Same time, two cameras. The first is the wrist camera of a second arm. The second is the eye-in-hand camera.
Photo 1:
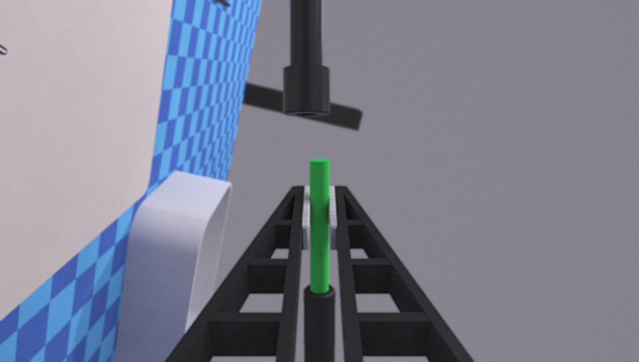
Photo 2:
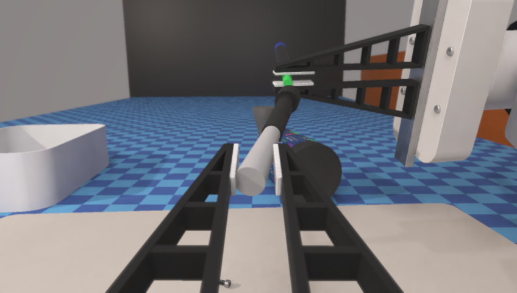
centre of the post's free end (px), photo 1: [319, 160]
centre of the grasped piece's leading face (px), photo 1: [306, 114]
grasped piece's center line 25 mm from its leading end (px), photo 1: [306, 16]
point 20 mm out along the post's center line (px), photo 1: [319, 82]
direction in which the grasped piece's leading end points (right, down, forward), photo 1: [0.00, 1.00, 0.04]
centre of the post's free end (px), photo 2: [288, 83]
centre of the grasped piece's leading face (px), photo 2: [289, 96]
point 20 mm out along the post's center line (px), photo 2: [290, 94]
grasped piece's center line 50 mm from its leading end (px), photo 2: [273, 131]
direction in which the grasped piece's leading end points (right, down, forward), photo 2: [0.21, -0.41, 0.89]
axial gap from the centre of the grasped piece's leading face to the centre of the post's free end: 12 mm
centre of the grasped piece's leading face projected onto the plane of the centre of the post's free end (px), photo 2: [288, 89]
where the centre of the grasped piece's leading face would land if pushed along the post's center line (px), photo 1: [306, 160]
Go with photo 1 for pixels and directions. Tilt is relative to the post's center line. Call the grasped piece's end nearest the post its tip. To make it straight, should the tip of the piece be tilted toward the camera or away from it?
The tip should be tilted 11° away from the camera.
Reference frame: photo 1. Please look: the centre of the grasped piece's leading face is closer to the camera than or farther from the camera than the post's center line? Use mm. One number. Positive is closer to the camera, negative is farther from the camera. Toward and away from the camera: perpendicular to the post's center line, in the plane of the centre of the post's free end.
0
